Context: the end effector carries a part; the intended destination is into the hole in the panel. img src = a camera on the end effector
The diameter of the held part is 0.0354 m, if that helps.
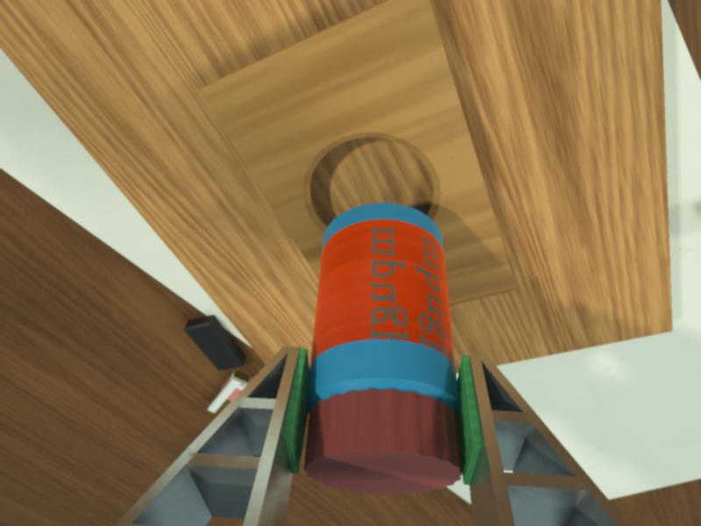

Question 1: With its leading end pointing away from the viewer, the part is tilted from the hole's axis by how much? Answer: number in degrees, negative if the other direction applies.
-11.3
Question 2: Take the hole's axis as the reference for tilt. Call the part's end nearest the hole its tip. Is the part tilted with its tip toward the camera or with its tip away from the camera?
It's tilted 11.3° with its tip toward the camera.
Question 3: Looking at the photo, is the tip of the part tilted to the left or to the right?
To the left.
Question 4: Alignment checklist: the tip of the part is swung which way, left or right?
left
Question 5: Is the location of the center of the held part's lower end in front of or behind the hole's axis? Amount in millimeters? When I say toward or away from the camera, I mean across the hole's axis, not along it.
8.7 mm behind
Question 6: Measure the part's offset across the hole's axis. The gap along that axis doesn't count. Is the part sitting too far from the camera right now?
Yes
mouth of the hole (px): (371, 197)
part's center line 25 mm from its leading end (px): (382, 310)
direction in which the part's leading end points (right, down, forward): [0.04, -0.78, 0.62]
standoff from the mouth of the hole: 10.3 mm
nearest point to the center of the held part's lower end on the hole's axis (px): (369, 215)
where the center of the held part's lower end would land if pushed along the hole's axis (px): (382, 221)
